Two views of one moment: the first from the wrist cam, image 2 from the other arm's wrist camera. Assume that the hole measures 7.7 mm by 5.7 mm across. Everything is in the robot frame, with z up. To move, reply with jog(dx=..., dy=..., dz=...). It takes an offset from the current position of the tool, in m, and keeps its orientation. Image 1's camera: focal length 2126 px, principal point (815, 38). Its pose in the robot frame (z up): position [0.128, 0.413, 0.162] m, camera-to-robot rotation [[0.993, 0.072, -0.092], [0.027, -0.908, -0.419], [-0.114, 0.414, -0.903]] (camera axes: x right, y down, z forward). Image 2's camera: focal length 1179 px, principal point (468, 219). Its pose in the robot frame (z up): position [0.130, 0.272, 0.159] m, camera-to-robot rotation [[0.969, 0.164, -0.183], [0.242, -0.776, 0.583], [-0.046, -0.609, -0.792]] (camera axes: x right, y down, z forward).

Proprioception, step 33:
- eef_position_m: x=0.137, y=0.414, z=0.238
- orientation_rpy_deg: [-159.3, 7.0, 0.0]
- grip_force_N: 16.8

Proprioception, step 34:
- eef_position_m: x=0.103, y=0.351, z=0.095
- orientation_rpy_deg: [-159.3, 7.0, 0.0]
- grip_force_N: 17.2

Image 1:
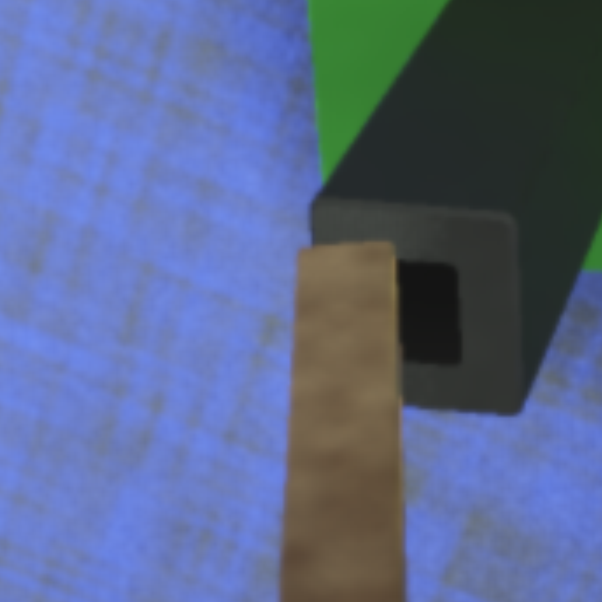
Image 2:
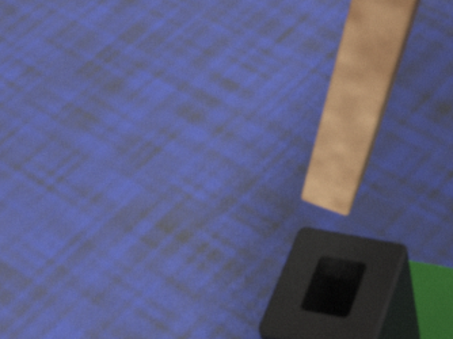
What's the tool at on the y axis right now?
0.351 m
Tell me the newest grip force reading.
17.2 N
